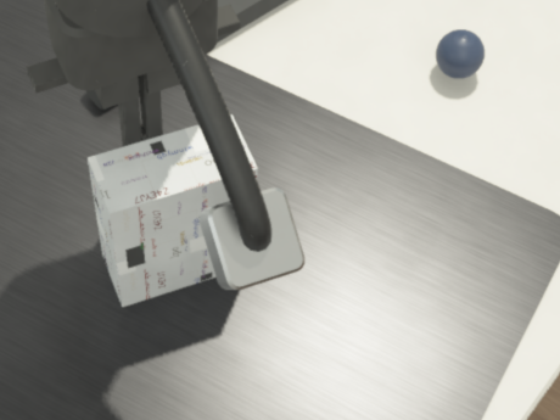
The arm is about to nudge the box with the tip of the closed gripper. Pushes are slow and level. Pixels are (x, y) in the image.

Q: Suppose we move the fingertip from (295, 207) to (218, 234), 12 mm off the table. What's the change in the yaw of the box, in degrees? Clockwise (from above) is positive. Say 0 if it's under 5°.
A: 0
